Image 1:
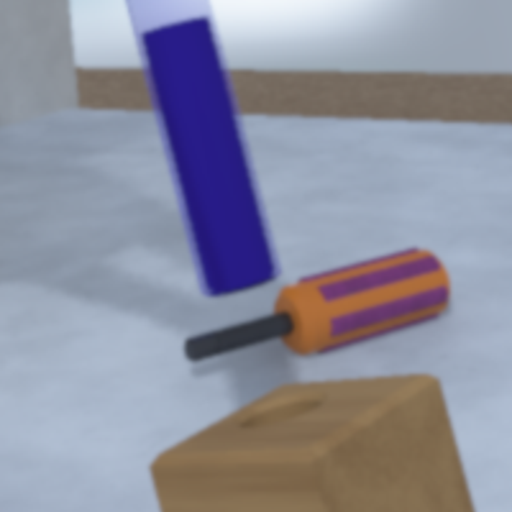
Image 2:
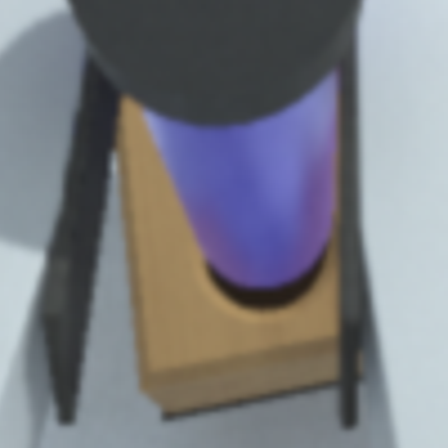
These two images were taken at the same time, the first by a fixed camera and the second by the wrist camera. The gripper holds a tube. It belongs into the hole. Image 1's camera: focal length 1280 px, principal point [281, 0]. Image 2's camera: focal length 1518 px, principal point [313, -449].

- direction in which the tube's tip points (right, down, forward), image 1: [0.26, 0.96, -0.07]
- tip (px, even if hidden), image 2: [262, 211]
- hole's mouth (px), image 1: [279, 409]
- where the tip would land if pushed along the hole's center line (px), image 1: [275, 410]
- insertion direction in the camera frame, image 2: [0.00, 0.54, 0.84]
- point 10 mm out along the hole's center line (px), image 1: [267, 364]
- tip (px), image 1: [242, 285]
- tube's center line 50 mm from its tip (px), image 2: [246, 123]
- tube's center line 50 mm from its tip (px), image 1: [185, 66]
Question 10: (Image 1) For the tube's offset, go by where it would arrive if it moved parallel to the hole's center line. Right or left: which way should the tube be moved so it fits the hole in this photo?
right
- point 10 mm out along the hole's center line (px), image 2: [261, 227]
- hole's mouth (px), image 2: [264, 239]
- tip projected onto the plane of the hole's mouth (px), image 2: [268, 245]
